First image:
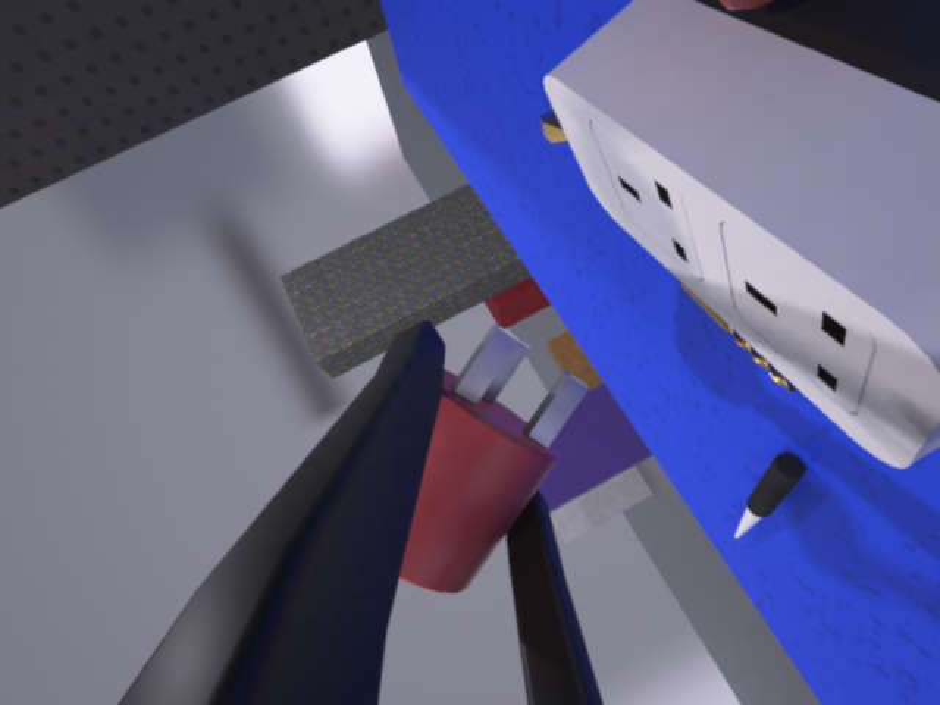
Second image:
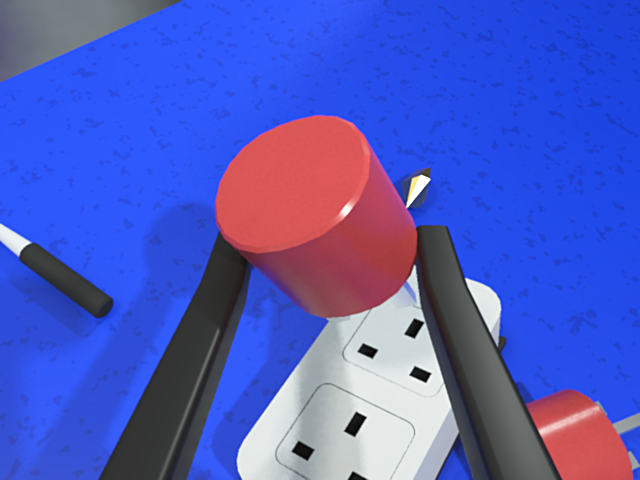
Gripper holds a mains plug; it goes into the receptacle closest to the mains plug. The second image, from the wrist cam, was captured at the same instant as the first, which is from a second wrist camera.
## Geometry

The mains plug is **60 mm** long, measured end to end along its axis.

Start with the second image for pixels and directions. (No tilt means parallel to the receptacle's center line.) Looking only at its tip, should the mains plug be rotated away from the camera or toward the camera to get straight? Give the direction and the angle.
Toward the camera, 10°
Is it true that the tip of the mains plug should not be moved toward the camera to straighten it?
No
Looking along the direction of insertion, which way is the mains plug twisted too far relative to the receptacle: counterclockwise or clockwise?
counterclockwise
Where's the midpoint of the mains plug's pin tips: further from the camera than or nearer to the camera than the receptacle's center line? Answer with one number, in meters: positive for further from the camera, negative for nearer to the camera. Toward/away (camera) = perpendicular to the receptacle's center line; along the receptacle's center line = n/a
-0.005
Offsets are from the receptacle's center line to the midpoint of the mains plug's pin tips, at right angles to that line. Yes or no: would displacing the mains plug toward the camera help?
No
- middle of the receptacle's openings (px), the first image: (647, 204)
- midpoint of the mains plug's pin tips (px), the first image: (530, 346)
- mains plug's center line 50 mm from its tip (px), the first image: (421, 504)
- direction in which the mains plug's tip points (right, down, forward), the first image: [0.56, -0.83, -0.07]
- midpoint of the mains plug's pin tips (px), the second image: (371, 283)
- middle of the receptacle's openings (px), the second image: (405, 343)
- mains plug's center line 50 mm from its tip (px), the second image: (304, 200)
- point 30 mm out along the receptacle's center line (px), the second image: (399, 294)
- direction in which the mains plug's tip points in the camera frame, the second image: [0.42, 0.49, 0.76]
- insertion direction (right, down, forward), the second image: [0.17, 0.68, 0.71]
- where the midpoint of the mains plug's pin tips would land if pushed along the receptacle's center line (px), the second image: (383, 357)
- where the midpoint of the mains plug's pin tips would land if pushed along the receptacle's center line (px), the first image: (675, 235)
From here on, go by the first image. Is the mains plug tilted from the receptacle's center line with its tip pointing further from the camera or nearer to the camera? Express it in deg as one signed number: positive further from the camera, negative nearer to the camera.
4
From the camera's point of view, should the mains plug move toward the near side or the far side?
Toward the far side.
